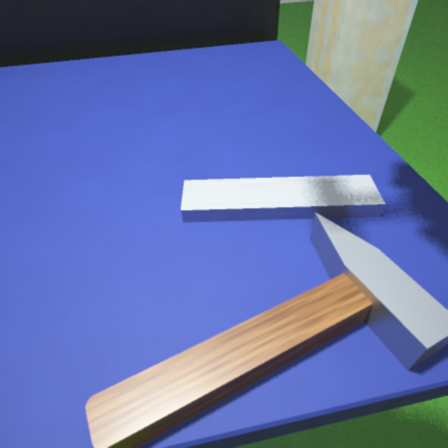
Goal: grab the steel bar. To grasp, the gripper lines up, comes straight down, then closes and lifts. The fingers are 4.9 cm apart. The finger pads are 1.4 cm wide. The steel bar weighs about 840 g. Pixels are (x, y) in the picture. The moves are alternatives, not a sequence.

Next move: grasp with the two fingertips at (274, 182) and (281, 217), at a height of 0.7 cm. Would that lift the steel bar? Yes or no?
Yes

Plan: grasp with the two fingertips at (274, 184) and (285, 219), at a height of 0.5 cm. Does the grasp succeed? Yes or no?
Yes

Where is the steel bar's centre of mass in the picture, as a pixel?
(278, 197)
